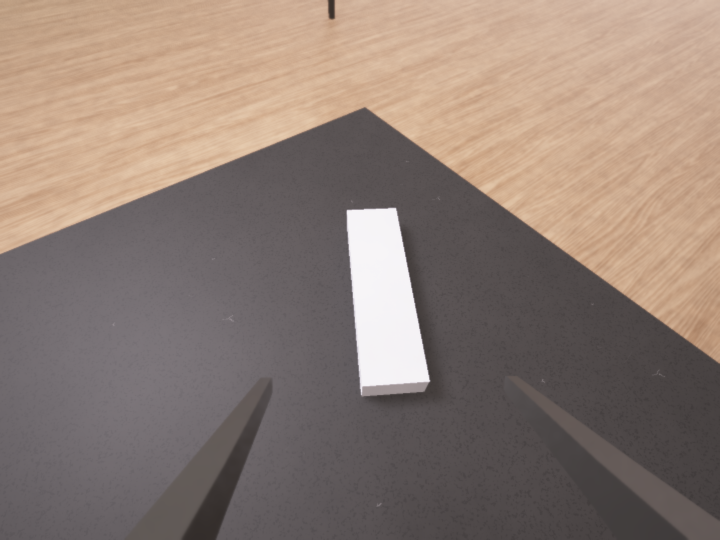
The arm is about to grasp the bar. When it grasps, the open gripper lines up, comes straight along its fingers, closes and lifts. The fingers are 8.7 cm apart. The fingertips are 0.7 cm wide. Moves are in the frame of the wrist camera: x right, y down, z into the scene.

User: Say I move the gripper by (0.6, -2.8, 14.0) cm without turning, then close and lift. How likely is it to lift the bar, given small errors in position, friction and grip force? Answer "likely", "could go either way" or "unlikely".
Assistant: likely
